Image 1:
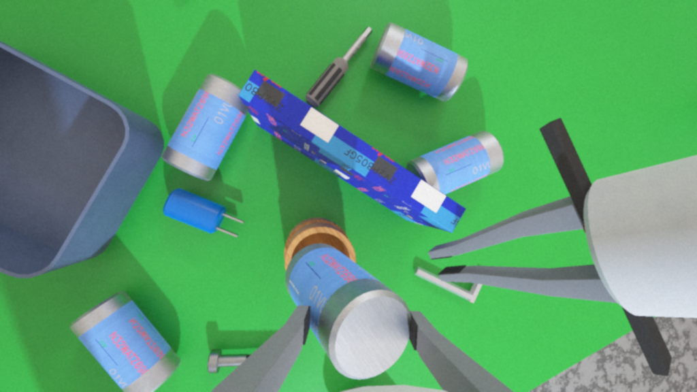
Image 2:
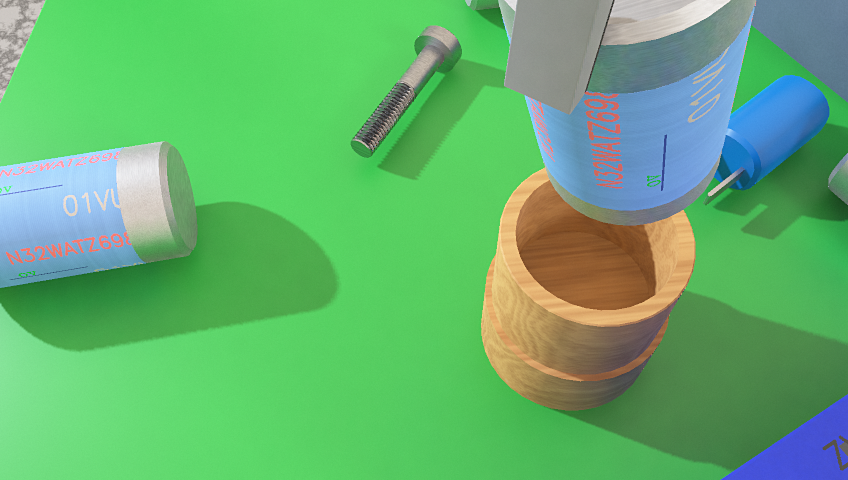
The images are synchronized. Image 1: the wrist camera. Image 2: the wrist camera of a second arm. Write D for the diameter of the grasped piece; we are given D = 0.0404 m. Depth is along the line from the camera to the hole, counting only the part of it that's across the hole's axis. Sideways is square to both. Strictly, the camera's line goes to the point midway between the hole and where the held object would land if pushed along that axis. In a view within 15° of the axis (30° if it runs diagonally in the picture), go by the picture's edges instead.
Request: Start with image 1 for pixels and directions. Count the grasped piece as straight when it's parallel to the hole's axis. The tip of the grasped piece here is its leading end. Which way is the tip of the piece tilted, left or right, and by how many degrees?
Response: Left, 16.2 degrees
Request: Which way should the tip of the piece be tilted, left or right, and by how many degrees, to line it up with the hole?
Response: Right, 16.2 degrees
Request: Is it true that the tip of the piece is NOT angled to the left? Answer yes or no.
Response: no
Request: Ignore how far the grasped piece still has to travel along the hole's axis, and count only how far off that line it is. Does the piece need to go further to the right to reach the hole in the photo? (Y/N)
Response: Y
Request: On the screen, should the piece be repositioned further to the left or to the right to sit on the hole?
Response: It should be repositioned further to the right.
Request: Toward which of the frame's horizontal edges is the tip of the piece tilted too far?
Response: Toward the top edge
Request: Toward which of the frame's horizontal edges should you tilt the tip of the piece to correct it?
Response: Toward the bottom edge
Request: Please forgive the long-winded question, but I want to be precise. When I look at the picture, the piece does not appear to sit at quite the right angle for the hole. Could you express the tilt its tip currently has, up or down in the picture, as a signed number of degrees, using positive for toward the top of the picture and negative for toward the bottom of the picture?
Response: +7.4°
